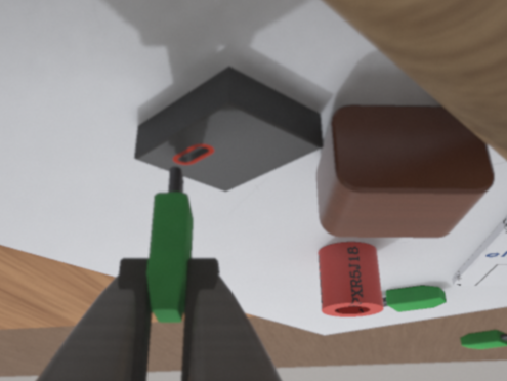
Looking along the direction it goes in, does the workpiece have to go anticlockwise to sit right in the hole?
No
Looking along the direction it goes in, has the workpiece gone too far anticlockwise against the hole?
Yes
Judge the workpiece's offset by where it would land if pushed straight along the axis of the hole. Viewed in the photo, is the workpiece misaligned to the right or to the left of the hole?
Left
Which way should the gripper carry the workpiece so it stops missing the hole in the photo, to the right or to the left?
It should carry it to the right.
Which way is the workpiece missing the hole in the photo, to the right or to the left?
It's missing it to the left.
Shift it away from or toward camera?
Toward
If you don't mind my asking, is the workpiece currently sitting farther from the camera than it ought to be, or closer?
farther
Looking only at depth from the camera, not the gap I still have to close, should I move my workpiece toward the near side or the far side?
Toward the near side.
